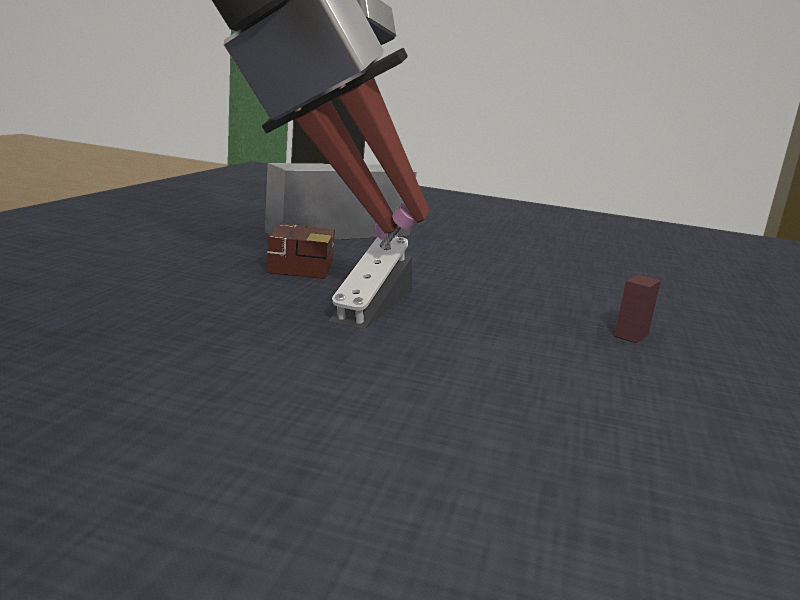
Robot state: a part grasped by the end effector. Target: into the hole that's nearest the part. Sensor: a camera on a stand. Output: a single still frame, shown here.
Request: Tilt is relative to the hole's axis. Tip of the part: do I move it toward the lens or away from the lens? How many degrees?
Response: Toward the lens, 12°
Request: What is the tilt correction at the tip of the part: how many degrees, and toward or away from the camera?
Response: 12° toward the camera
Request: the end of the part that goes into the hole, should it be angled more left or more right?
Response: right
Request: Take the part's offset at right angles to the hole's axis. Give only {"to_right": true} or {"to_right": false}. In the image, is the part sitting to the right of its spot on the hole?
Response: {"to_right": true}
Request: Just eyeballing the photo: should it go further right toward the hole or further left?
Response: It should go further left.
